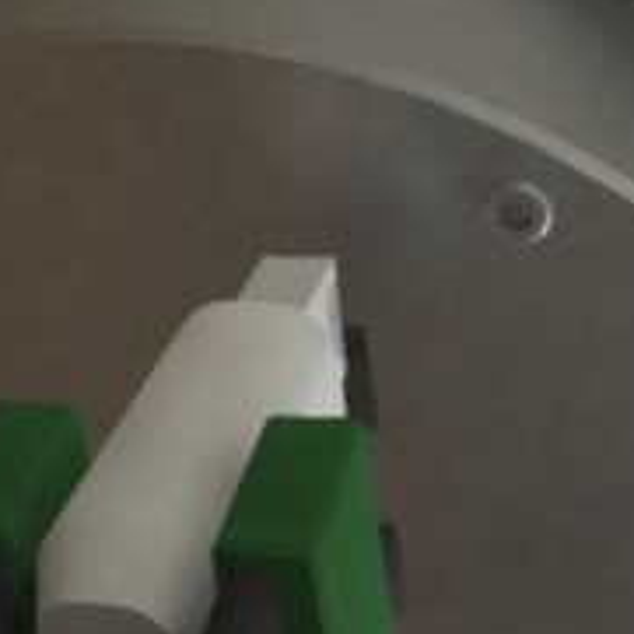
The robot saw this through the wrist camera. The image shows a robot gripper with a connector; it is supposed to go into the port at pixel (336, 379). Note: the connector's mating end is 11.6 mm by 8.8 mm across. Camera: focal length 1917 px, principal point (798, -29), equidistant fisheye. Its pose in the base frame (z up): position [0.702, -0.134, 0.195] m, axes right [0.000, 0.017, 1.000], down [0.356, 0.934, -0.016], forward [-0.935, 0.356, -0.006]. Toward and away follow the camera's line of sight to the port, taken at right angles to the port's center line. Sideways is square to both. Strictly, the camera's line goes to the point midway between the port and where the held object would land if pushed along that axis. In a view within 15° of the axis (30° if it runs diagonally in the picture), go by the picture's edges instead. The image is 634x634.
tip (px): (305, 314)
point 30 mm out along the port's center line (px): (266, 566)
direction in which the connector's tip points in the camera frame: [0.00, -0.27, 0.96]
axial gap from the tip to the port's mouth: 9.5 mm
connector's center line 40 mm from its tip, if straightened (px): (188, 588)
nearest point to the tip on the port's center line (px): (316, 433)
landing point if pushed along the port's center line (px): (327, 263)
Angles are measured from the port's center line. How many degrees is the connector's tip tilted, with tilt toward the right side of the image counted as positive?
2°
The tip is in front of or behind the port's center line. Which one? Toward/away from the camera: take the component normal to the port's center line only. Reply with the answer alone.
in front
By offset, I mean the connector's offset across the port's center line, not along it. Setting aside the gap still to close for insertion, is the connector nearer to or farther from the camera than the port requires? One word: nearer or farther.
nearer
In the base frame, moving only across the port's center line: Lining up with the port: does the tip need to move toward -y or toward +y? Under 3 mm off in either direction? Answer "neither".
+y
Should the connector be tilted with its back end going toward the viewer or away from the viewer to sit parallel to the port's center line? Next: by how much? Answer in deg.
away, 4°
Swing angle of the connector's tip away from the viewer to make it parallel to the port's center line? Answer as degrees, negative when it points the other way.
-4
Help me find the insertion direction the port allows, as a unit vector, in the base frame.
[-1.00, 0.00, 0.00]
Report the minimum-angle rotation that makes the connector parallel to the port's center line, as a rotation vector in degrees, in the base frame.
[0, 0, 5]
